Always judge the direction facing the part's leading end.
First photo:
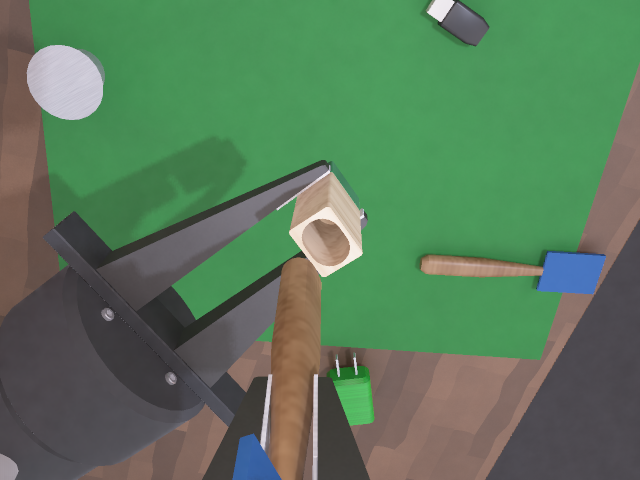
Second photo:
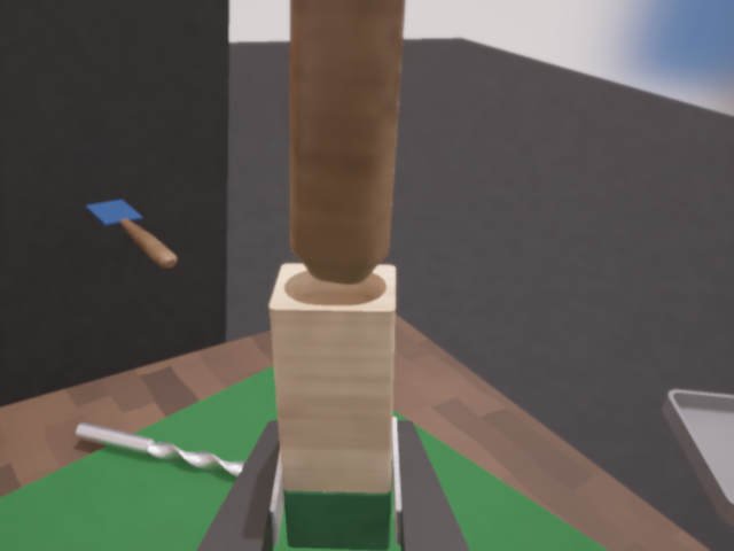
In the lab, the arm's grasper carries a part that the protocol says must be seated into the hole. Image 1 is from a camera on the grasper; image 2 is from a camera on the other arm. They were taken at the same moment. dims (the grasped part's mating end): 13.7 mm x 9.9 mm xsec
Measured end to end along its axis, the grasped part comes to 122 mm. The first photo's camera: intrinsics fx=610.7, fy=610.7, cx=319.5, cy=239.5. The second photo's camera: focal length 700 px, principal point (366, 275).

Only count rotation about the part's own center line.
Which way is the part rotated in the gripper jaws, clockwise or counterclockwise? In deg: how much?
clockwise, 24°

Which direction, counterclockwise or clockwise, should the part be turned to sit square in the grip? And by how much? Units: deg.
counterclockwise, 24°

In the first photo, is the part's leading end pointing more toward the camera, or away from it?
away
